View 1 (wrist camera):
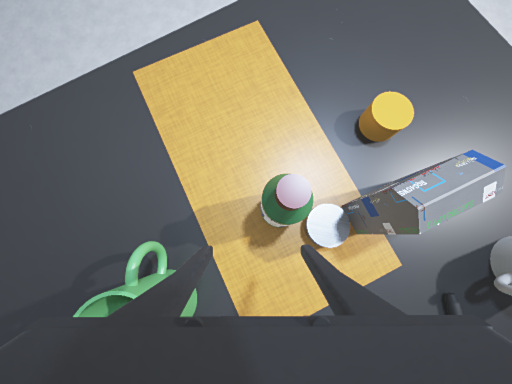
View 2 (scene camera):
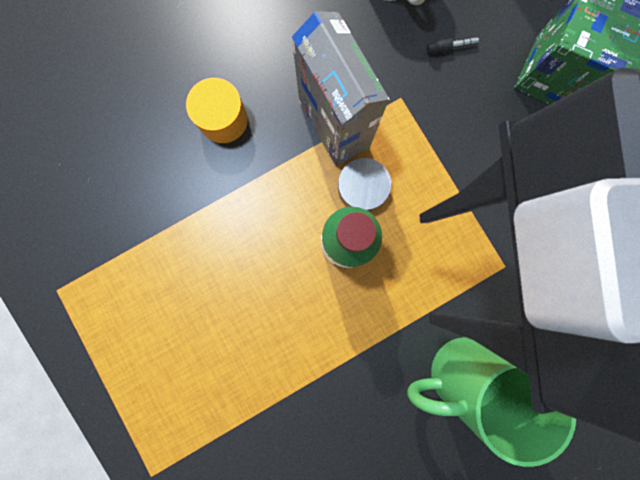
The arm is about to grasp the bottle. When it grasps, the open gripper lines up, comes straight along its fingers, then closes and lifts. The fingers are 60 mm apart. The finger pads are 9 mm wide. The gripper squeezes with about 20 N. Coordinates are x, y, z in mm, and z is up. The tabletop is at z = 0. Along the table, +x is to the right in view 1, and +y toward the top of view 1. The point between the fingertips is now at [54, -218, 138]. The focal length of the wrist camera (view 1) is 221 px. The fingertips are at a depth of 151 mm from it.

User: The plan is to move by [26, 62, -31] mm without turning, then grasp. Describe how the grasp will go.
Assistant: A finger catches its edge, and pushes it aside.

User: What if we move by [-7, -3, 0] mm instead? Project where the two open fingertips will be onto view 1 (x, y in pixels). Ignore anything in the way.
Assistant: [202, 255] and [290, 254]

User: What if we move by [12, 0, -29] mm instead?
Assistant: [235, 248] and [308, 247]

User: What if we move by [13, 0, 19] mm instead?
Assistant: [228, 253] and [329, 252]

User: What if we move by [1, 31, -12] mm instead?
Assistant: [218, 208] and [296, 207]

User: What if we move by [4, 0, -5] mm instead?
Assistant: [219, 250] and [304, 249]

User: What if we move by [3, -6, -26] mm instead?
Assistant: [222, 256] and [297, 255]

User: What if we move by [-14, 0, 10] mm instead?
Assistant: [187, 251] and [281, 251]
